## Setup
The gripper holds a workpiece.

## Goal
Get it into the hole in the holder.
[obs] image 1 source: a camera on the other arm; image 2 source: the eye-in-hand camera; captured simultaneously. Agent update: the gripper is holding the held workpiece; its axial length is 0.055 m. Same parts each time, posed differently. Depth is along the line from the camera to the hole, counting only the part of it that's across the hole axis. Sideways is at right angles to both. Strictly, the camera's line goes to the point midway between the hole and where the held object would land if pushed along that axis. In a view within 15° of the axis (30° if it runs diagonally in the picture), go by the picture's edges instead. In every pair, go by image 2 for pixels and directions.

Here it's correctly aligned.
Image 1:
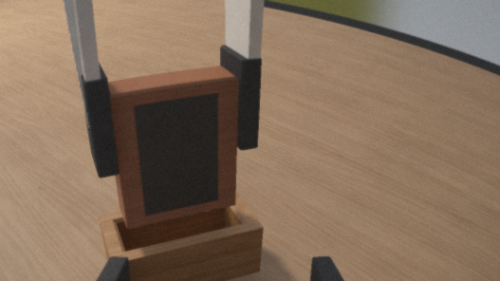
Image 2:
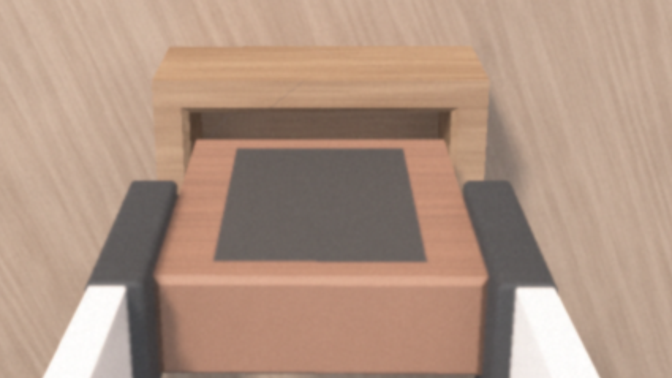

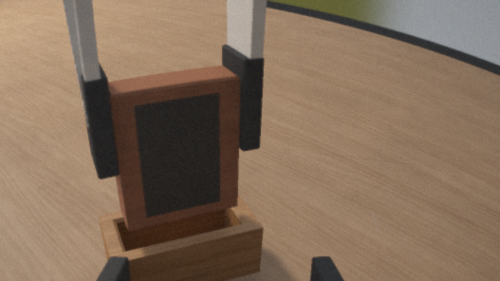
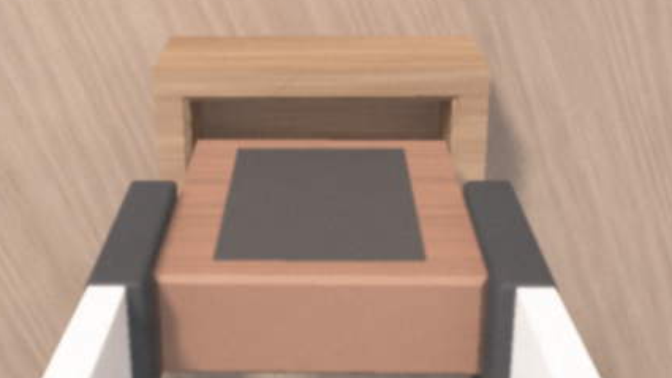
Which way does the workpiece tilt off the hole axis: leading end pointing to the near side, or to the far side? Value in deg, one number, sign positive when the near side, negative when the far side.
0

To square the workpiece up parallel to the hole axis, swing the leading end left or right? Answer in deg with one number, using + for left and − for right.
0

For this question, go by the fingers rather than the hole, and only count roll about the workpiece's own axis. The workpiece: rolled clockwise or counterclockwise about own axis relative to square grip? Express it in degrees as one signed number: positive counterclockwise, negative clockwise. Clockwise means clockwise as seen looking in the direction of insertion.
0

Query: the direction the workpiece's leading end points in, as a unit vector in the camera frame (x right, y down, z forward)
[0.03, -0.34, 0.94]

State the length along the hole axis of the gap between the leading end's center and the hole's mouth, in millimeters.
7.5 mm

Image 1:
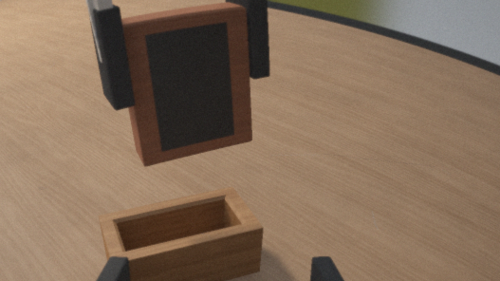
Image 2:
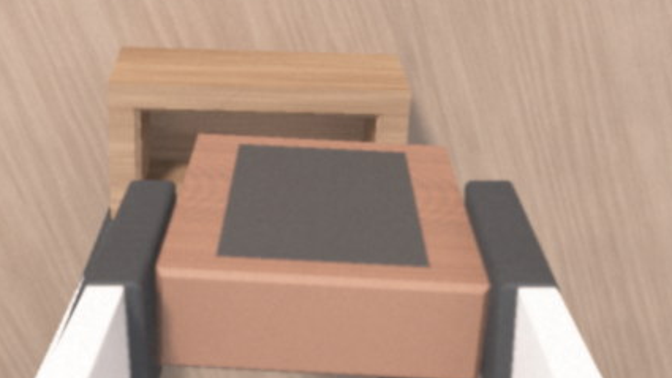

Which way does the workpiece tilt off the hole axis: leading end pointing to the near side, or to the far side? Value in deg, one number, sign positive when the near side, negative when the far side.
-3

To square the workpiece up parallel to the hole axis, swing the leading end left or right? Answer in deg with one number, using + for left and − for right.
3

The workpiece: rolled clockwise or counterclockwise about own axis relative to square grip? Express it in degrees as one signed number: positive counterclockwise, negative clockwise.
-3

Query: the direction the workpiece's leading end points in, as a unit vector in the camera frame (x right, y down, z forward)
[0.03, -0.34, 0.94]

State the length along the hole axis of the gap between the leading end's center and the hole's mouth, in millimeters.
28.1 mm

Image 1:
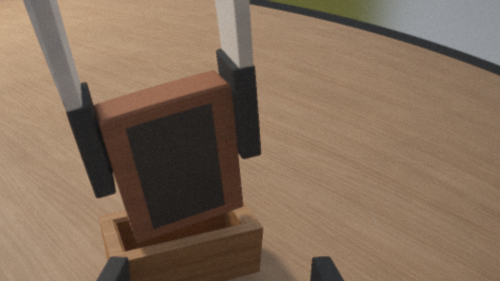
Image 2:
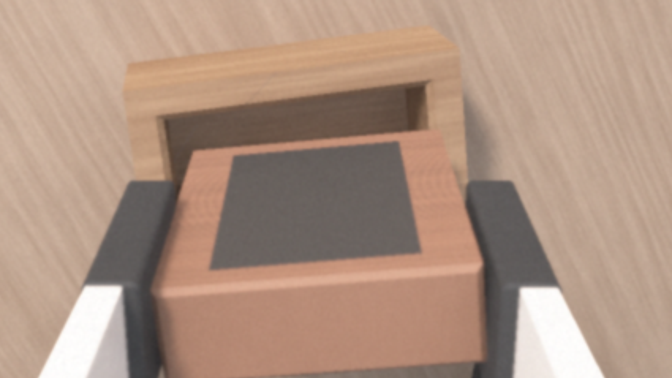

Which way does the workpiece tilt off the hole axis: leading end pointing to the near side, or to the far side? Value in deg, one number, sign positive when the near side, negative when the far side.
1

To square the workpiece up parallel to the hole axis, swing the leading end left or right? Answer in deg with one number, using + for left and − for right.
9

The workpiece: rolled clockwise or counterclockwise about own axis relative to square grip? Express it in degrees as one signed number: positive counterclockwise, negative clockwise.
5

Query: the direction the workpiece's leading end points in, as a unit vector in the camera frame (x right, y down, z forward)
[0.03, -0.34, 0.94]

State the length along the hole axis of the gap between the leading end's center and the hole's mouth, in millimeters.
4.8 mm

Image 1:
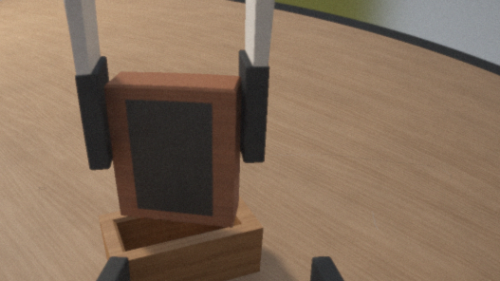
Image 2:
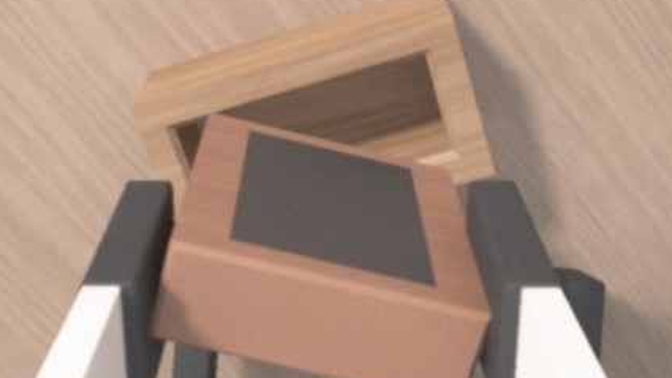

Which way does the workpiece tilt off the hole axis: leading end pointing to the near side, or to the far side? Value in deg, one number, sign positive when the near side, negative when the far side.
0

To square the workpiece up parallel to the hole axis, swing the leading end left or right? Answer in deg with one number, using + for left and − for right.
0

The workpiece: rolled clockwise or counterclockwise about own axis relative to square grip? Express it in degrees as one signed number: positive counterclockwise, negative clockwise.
-14

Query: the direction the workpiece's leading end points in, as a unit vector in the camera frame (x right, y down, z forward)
[0.03, -0.34, 0.94]

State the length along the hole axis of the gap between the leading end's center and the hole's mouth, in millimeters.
7.8 mm
